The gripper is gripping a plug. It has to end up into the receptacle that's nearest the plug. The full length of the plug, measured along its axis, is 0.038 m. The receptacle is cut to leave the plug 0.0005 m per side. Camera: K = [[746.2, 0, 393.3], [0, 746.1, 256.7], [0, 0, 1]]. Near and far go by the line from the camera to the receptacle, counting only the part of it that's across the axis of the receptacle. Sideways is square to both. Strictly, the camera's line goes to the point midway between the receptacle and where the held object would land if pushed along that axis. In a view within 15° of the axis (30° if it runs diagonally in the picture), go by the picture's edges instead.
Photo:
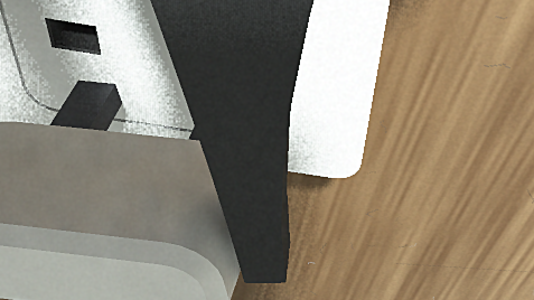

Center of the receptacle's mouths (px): (141, 47)
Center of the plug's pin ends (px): (166, 96)
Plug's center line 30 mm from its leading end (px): (94, 235)
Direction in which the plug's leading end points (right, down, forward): [0.14, -0.78, 0.61]
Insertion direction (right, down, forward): [0.05, -0.79, 0.62]
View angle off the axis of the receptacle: 42°
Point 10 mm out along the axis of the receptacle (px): (124, 86)
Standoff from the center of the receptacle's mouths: 7.9 mm
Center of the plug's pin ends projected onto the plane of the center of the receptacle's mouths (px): (177, 65)
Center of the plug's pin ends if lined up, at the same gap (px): (128, 78)

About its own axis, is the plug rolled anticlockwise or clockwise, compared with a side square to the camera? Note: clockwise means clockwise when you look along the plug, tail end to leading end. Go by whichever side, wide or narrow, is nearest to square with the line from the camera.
Anticlockwise

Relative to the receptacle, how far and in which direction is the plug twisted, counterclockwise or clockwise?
It's twisted 9° counterclockwise.

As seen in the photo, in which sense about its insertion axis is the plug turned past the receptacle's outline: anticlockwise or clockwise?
anticlockwise

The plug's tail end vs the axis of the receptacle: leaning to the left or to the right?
Left
